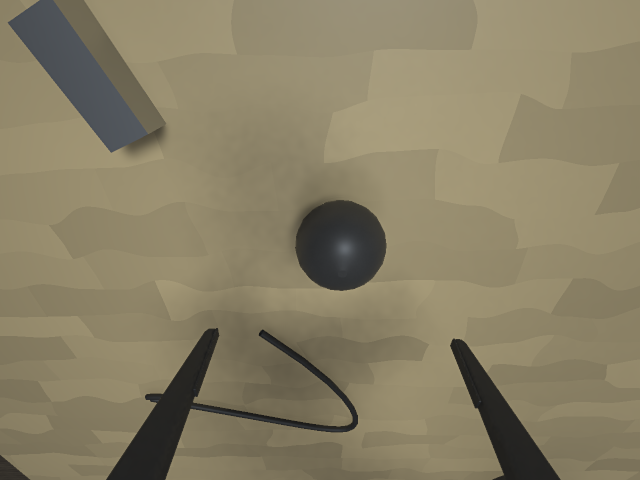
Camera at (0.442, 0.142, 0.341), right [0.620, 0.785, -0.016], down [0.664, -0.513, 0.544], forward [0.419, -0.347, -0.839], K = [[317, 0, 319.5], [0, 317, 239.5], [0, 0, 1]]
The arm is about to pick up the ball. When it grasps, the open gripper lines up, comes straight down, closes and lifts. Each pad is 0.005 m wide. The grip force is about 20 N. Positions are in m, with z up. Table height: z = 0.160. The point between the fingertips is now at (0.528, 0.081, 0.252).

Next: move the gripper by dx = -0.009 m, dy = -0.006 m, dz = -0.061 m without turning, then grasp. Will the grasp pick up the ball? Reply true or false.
true
